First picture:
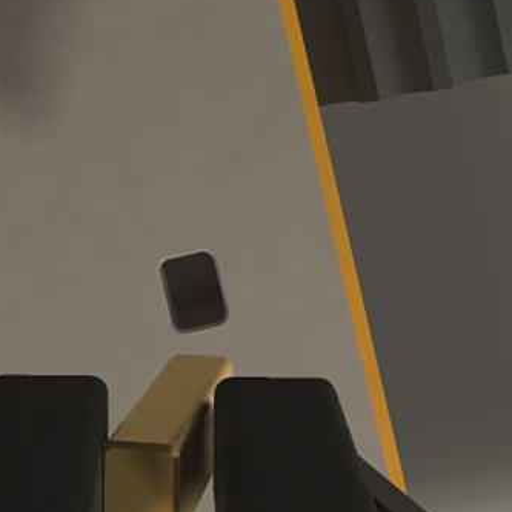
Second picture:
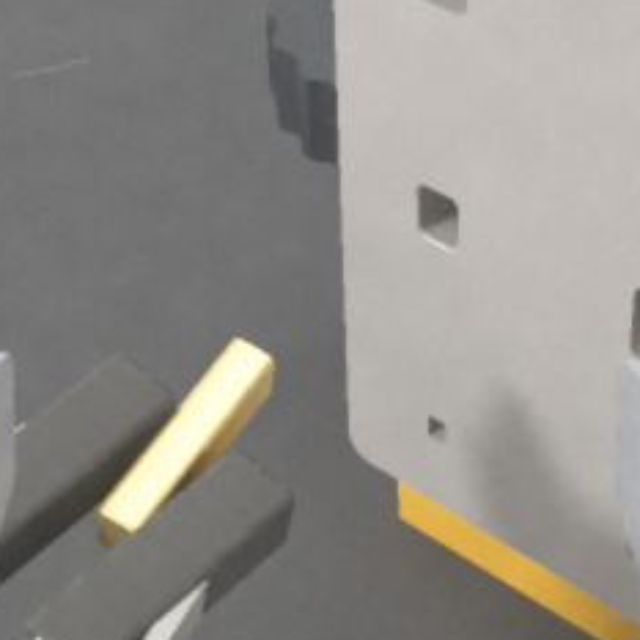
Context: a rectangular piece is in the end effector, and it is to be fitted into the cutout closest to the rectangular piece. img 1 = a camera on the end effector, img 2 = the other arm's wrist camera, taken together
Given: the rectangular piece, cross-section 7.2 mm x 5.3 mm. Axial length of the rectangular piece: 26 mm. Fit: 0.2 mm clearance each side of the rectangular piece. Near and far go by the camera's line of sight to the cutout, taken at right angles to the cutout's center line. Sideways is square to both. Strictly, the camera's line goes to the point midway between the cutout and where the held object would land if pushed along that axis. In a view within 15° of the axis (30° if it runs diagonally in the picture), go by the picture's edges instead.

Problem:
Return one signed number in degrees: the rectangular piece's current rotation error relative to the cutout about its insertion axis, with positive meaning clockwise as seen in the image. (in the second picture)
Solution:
14

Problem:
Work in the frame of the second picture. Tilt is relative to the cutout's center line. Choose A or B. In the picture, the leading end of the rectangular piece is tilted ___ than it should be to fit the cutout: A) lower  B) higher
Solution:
B
